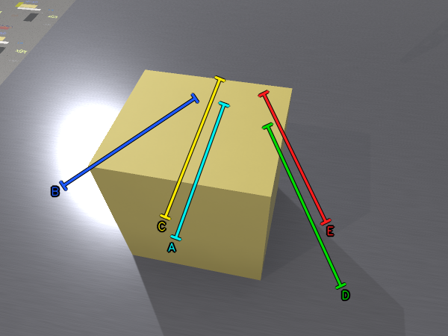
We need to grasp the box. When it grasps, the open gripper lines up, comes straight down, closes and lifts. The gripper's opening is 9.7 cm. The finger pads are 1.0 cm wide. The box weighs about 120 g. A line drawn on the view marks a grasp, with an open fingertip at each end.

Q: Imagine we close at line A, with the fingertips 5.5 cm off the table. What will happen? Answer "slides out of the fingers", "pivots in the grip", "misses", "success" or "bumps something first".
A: success
